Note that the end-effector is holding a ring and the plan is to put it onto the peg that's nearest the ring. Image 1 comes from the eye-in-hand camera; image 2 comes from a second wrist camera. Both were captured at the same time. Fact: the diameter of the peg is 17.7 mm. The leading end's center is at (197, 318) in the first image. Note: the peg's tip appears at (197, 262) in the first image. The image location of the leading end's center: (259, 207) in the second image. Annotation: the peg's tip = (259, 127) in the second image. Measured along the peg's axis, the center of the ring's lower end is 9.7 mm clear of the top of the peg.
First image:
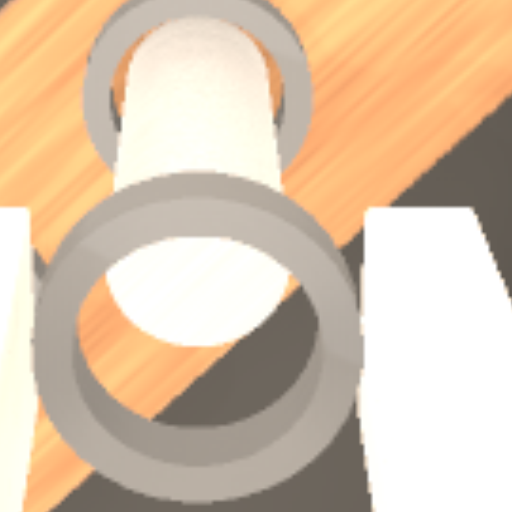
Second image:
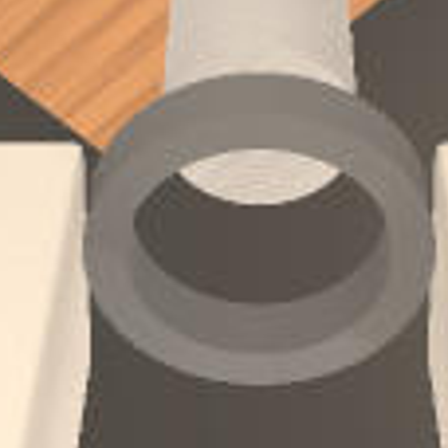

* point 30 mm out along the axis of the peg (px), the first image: (197, 470)
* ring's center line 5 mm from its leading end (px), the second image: (259, 253)
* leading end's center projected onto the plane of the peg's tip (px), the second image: (259, 127)
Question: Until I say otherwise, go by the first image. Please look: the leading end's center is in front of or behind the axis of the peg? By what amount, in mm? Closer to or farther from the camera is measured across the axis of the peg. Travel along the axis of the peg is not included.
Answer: 0 mm
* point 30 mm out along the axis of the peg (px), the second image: (259, 418)
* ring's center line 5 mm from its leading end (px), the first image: (197, 351)
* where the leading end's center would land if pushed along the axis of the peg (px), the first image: (197, 262)
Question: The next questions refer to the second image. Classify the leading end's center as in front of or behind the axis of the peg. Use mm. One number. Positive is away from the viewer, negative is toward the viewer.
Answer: 0
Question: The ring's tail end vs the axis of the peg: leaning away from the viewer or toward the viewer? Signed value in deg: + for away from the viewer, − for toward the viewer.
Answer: 0
